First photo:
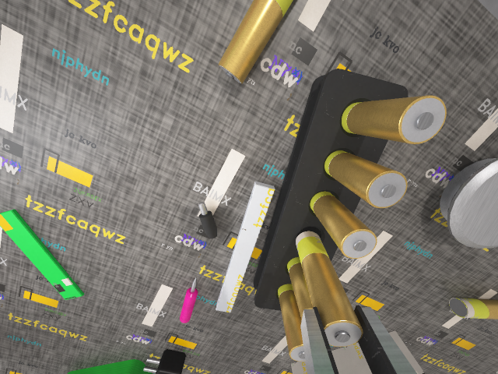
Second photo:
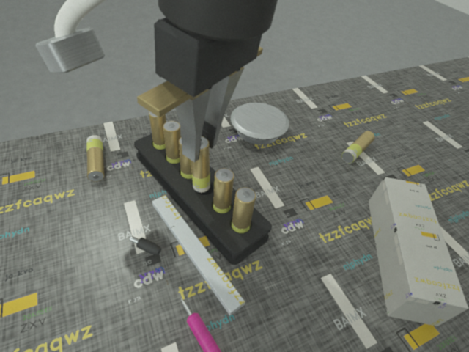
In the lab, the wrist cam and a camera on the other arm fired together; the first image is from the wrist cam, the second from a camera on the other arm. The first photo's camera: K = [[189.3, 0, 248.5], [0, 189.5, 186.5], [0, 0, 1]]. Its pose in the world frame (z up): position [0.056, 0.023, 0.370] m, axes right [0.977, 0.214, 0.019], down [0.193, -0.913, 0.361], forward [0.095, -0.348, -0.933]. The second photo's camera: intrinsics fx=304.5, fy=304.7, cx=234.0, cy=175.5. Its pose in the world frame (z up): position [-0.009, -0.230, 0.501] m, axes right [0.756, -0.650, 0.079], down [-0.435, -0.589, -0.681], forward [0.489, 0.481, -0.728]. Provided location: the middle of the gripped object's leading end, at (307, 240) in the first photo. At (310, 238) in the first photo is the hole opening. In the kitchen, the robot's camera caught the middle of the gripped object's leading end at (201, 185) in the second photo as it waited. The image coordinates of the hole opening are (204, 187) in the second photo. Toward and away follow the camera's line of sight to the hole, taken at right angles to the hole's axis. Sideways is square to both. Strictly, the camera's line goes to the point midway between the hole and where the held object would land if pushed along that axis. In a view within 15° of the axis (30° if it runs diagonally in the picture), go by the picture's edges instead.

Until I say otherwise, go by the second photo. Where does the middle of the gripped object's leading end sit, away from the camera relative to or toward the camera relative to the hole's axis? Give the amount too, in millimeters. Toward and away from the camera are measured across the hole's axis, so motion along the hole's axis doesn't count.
toward, 2 mm

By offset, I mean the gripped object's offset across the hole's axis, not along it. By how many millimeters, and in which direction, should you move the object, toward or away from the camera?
2 mm away from the camera

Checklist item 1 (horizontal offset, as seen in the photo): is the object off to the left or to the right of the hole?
Left

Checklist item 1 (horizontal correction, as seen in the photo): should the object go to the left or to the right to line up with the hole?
Right

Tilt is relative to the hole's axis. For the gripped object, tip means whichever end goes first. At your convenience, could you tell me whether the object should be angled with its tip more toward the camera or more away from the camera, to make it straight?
Toward

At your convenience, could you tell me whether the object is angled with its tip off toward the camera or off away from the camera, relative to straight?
Away
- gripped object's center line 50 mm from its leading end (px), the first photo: (330, 302)
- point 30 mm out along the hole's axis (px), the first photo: (325, 267)
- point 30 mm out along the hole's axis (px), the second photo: (205, 168)
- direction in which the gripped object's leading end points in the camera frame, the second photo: [-0.05, 0.63, 0.77]
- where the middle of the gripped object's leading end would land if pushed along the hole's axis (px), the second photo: (201, 188)
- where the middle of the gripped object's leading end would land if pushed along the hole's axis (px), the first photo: (305, 236)

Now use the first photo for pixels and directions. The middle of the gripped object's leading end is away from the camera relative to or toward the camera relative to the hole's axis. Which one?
toward

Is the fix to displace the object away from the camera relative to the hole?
Yes
